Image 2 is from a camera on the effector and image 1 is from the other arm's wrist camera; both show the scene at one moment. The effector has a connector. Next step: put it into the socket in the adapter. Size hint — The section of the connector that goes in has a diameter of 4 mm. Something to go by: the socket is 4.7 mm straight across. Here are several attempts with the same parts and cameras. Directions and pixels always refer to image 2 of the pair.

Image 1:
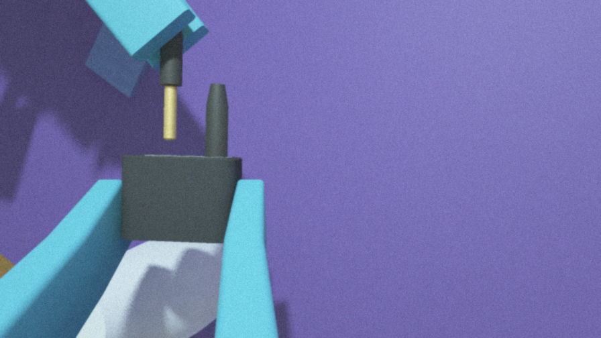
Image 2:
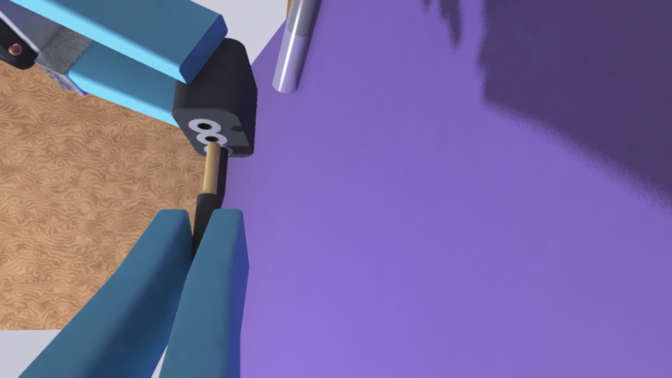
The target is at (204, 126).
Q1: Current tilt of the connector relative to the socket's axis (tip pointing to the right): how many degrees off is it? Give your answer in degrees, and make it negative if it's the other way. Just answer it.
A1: 0

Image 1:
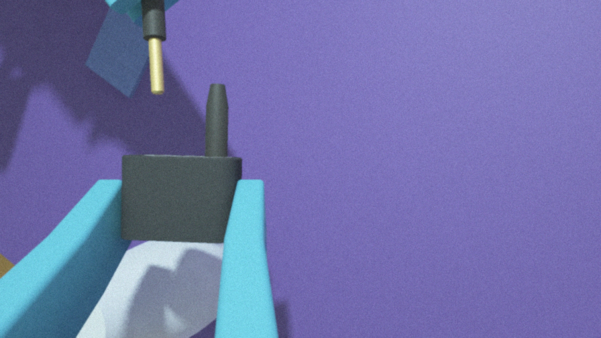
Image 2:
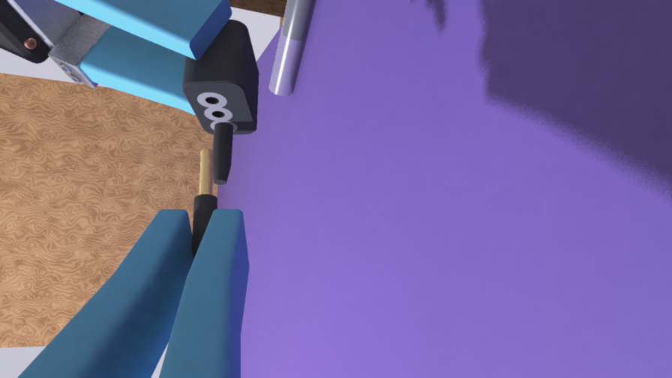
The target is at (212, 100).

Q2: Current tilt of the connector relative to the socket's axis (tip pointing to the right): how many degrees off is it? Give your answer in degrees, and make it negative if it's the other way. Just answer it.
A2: -3

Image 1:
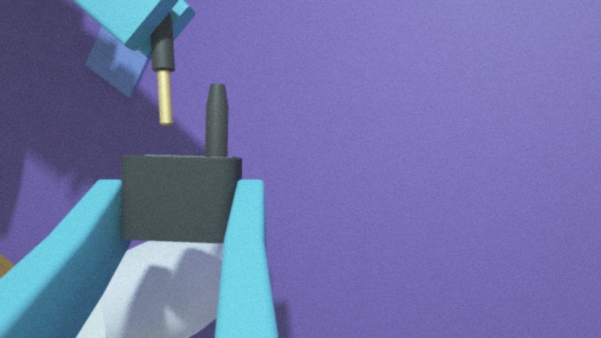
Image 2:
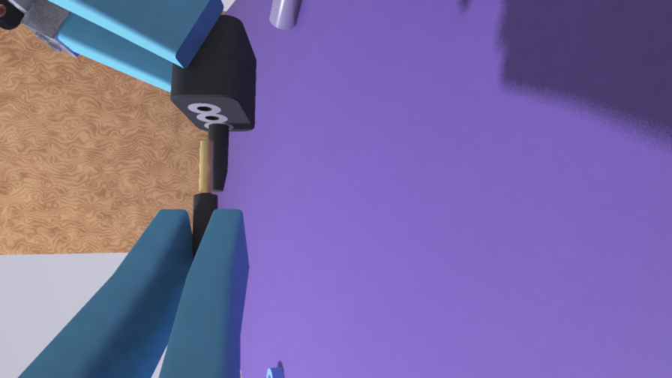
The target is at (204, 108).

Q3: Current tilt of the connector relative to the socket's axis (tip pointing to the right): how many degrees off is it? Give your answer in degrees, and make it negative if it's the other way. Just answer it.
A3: -1

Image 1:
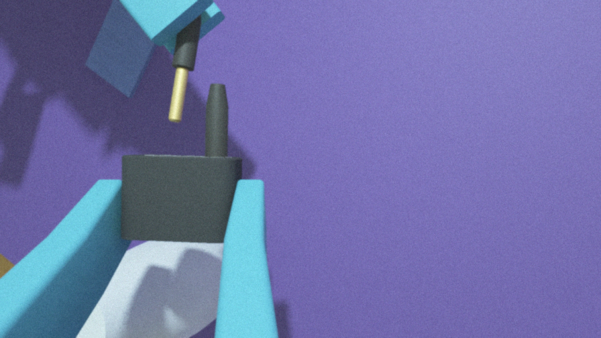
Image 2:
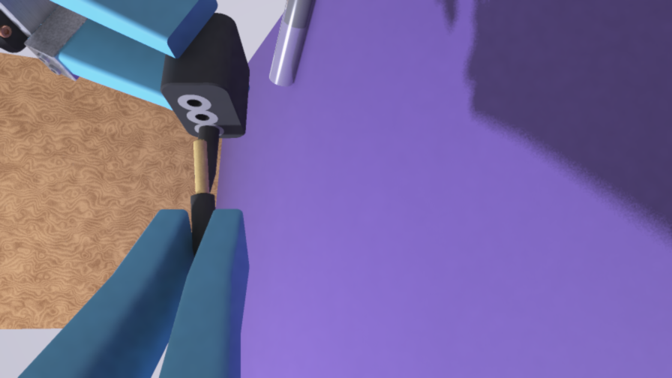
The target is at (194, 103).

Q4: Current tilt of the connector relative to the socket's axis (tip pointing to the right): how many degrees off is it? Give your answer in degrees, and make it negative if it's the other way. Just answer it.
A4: -8

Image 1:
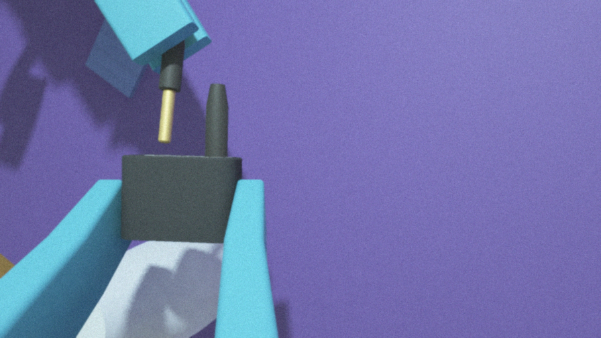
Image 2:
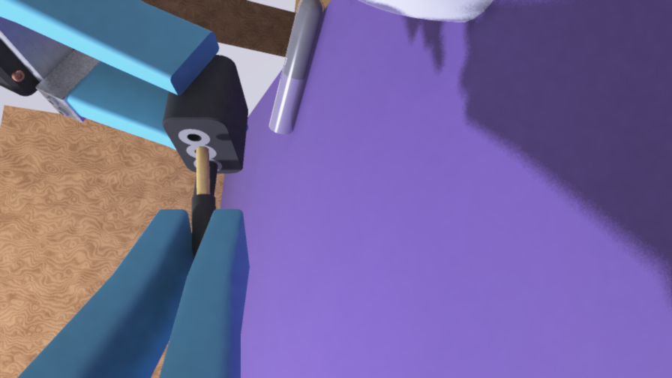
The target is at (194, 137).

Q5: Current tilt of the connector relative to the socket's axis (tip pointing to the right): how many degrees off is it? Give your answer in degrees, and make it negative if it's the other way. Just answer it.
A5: -8
